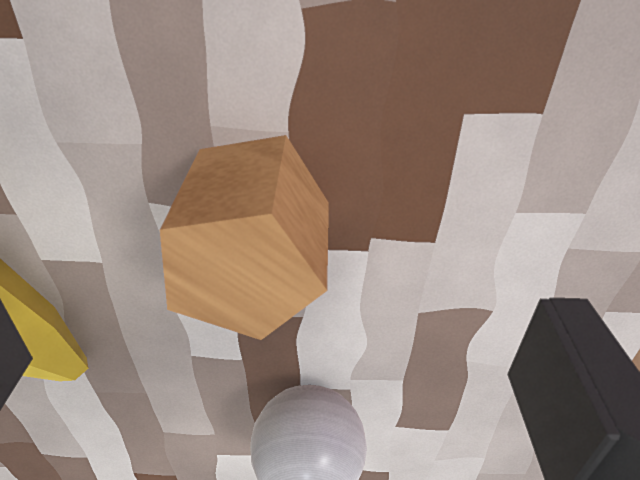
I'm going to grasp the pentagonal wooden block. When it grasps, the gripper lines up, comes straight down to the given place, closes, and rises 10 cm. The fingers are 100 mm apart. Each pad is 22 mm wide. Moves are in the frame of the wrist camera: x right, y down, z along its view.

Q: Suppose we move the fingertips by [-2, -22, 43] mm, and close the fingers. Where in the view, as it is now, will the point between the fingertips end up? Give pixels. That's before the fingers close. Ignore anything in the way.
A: [278, 224]

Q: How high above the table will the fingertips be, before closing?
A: 8 mm

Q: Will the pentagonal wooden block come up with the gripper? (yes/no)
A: yes

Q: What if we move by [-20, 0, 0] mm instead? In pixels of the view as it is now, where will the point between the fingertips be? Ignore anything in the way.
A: [168, 329]
